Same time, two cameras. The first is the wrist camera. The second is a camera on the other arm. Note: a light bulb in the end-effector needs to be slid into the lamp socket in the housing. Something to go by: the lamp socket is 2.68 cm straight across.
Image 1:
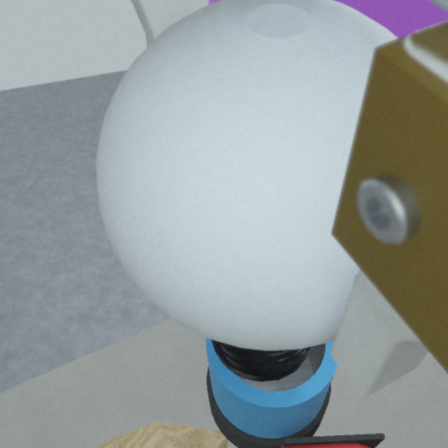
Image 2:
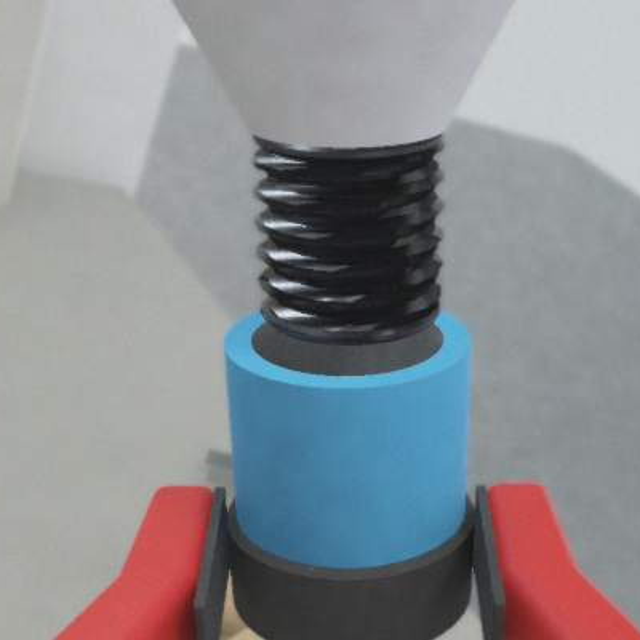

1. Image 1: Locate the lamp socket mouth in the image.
(272, 338)
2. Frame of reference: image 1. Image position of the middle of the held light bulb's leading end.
(260, 333)
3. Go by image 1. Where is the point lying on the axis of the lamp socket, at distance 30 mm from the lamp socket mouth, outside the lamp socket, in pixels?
(279, 276)
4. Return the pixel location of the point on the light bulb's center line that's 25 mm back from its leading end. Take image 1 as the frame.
(263, 282)
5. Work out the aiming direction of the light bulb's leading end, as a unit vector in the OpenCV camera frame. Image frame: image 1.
[0.03, 0.62, 0.78]
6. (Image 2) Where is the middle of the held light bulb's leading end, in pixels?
(351, 314)
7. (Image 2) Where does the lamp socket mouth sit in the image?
(347, 337)
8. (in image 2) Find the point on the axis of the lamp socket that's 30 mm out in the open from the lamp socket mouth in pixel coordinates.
(343, 116)
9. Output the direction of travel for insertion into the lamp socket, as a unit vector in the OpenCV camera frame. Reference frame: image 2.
[-0.01, 0.88, 0.48]
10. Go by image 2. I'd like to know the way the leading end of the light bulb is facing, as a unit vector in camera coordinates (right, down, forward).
[-0.01, 0.88, 0.48]
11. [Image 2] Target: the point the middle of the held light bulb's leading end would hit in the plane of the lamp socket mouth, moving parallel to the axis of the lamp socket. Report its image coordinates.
(351, 329)
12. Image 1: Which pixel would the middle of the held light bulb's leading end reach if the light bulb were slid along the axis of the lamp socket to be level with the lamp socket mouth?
(260, 337)
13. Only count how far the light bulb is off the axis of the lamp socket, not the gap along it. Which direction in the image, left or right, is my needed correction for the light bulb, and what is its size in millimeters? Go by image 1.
Right, 3.1 mm
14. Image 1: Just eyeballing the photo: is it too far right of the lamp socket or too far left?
It's too far left.
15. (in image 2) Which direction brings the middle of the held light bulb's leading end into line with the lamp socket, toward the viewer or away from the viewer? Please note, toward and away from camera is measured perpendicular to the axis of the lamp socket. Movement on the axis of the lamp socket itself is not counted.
Toward
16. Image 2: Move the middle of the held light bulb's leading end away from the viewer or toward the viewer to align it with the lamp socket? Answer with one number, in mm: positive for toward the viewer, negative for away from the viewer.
3.0
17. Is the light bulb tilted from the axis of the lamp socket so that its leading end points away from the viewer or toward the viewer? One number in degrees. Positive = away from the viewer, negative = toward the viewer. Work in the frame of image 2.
0
